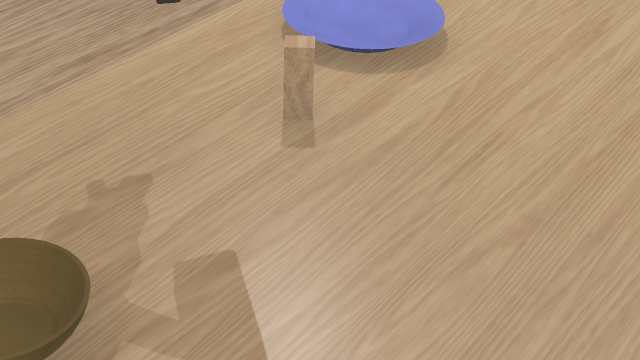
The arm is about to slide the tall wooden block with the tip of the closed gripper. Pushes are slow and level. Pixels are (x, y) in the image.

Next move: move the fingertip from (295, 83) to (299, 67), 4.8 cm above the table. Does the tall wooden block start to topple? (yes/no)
yes
